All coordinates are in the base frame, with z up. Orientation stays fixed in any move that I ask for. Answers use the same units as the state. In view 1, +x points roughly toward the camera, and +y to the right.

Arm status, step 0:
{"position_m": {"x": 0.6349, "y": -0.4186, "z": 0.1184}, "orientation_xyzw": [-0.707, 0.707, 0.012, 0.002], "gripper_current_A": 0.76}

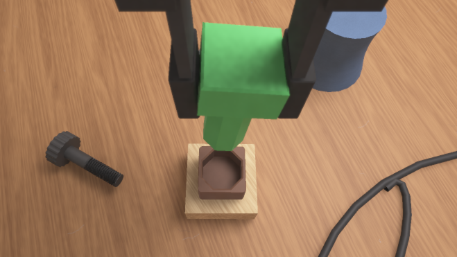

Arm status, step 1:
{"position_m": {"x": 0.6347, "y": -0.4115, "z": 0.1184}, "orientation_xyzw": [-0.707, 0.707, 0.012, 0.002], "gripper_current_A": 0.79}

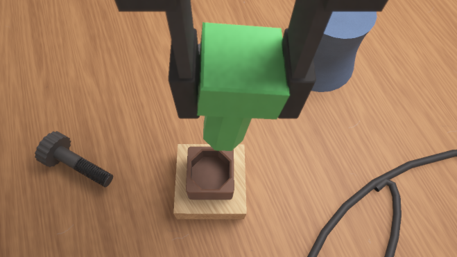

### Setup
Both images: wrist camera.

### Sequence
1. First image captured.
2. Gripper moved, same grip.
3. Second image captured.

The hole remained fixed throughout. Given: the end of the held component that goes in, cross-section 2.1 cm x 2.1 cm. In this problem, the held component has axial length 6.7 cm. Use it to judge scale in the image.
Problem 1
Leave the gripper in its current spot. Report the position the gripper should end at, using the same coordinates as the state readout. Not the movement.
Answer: {"x": 0.6347, "y": -0.4115, "z": 0.1184}
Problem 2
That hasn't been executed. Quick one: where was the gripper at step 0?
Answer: {"x": 0.6349, "y": -0.4186, "z": 0.1184}
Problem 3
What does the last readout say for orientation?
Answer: [-0.707, 0.707, 0.012, 0.002]
